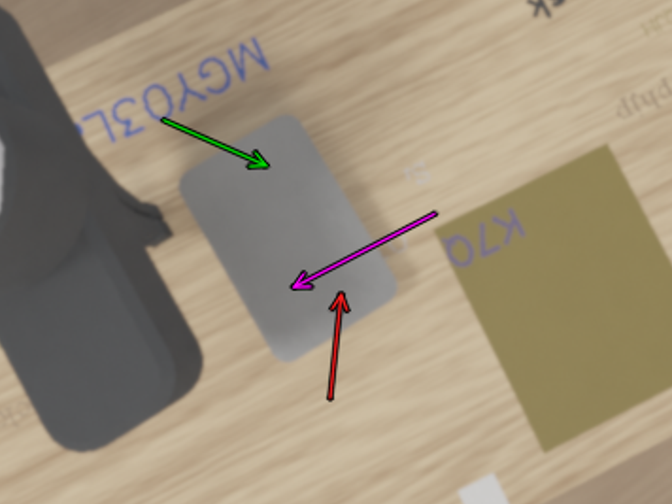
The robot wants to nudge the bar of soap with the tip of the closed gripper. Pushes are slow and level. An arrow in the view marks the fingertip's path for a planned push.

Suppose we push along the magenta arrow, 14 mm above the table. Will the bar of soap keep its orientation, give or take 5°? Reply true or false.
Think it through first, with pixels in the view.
The push goes from (435, 213) to (294, 287).
In the view, it goes mostly left.
The center of mass is at (290, 236).
The push's line passes below the center of mass.
Pushing left, below the center of mass, turns it clockwise.
Answer: false
